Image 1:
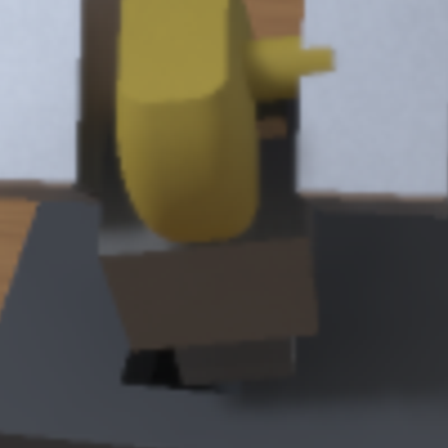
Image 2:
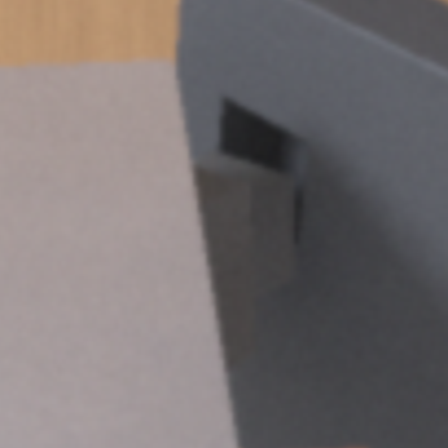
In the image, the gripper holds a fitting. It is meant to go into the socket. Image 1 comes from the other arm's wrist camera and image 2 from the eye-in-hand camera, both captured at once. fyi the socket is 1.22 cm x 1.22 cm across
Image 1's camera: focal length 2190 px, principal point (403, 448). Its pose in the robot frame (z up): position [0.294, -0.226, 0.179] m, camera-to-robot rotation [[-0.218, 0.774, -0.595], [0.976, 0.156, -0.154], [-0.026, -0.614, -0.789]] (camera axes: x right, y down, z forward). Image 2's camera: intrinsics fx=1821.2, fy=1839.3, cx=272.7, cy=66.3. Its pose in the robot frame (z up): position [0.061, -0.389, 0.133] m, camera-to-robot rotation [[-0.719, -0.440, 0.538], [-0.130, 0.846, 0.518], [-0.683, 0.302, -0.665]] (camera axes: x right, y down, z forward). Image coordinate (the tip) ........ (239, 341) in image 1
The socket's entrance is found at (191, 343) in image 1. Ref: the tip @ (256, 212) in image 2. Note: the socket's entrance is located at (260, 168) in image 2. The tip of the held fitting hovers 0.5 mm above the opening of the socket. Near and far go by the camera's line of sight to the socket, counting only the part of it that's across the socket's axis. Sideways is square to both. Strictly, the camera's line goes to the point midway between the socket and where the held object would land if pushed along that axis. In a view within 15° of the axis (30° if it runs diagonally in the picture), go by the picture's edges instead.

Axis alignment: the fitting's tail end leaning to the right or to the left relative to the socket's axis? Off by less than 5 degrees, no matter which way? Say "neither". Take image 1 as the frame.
neither
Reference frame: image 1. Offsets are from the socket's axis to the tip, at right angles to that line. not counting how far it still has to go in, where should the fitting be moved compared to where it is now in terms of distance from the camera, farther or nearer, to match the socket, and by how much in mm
farther, 1 mm
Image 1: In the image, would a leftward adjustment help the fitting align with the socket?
Yes
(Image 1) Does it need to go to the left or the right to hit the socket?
left
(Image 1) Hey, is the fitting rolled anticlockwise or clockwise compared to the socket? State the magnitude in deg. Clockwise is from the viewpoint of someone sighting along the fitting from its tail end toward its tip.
anticlockwise, 11 degrees
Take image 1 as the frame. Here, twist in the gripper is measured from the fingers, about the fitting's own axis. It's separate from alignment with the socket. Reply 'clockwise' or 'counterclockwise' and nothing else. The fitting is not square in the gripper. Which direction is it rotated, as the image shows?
counterclockwise
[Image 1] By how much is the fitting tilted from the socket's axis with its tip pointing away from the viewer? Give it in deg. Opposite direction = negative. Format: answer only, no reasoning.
-1
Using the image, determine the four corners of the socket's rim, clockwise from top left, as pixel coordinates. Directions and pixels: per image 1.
(145, 293), (261, 304), (238, 395), (119, 383)
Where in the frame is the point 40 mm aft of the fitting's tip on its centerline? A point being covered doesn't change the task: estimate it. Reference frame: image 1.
(176, 38)
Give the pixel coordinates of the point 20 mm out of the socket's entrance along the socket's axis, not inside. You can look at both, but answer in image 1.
(169, 204)
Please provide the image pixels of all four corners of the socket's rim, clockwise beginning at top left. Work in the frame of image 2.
(222, 94), (308, 141), (298, 243), (214, 193)
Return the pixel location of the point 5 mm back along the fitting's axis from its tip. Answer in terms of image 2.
(223, 227)
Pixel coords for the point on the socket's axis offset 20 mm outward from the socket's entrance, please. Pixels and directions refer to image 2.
(117, 239)
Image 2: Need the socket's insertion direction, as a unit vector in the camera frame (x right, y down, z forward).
[0.68, -0.30, 0.67]
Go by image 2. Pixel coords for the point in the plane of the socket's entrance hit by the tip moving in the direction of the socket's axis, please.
(259, 210)
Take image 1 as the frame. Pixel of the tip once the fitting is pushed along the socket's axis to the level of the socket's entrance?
(240, 344)
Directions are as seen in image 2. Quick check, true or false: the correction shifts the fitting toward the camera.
True
